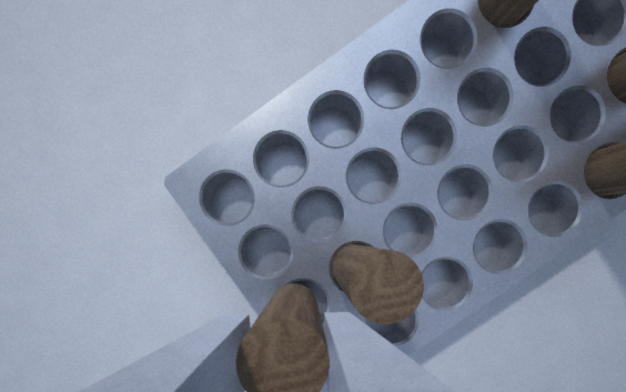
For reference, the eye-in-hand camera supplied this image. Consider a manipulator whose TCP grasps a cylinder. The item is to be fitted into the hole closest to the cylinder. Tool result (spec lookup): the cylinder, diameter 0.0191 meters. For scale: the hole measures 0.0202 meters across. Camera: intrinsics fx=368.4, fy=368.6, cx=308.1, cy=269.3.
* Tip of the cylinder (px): x=293, y=307
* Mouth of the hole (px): x=303, y=304
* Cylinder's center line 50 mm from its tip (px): x=287, y=337
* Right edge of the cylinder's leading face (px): x=317, y=307
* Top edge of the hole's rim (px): x=303, y=280
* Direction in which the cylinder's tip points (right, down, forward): [-0.01, -0.06, 1.00]
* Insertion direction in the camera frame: [-0.01, -0.09, 1.00]
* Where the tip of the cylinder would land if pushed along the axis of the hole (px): x=294, y=305

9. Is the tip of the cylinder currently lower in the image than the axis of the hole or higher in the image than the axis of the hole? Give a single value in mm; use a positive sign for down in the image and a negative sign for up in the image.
0.2

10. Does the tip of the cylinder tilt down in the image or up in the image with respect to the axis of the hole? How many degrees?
Down, 2 degrees

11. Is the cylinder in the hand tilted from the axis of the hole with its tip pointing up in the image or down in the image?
Down
